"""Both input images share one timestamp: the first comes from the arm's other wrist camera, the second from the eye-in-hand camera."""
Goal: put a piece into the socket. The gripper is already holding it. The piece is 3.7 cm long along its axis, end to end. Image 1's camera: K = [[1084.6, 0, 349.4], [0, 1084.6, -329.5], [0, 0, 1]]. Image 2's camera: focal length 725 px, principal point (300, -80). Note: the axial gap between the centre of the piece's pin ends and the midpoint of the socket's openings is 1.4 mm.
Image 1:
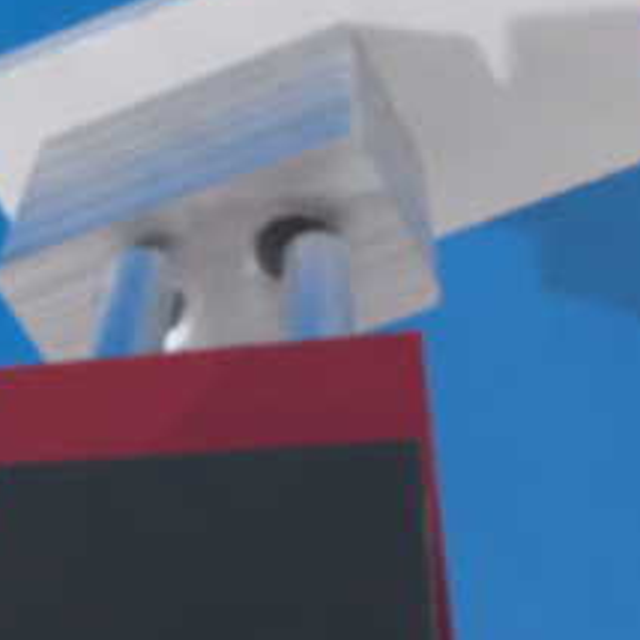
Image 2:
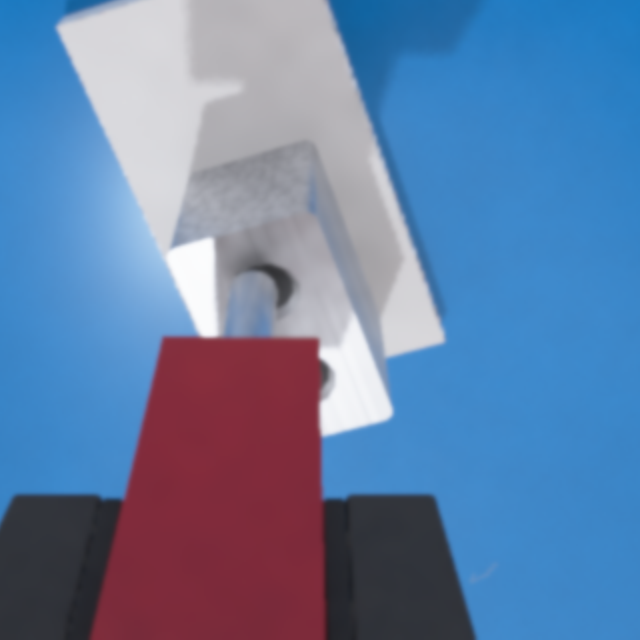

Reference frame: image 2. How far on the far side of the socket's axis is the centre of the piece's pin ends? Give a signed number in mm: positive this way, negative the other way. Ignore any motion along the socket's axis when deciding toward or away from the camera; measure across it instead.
-1.1
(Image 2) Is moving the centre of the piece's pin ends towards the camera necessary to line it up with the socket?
no
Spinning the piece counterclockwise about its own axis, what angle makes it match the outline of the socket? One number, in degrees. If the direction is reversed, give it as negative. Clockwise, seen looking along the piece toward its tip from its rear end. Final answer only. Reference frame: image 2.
19
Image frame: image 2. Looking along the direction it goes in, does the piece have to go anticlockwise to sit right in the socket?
Yes
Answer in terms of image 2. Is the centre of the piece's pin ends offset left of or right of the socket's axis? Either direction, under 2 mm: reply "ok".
left
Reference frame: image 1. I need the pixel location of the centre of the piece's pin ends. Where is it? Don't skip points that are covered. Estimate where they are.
(230, 267)
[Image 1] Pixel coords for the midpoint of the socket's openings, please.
(218, 287)
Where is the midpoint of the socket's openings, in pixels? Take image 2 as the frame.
(283, 337)
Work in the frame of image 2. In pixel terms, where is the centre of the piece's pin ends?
(254, 338)
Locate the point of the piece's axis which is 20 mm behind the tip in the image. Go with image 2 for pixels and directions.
(235, 553)
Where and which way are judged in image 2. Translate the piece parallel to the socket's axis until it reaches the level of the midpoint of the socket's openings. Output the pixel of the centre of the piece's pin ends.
(255, 327)
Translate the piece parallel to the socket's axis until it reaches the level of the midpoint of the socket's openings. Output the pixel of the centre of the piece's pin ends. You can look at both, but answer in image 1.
(231, 251)
